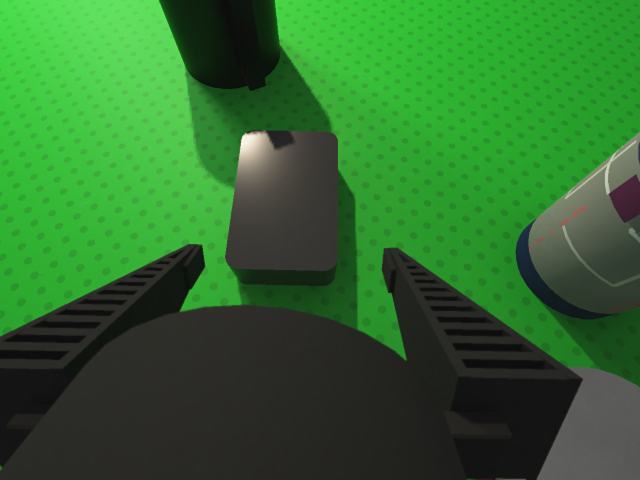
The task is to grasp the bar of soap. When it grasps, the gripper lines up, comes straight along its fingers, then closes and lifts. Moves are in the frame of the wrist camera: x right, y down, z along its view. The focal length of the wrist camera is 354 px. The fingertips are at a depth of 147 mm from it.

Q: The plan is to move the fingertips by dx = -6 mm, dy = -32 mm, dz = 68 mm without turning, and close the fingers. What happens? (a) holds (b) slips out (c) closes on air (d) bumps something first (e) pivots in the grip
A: a

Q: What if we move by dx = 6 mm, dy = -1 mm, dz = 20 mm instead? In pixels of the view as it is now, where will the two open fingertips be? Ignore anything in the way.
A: (231, 252) and (388, 254)

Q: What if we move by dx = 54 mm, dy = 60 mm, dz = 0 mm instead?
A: (333, 399) and (512, 403)
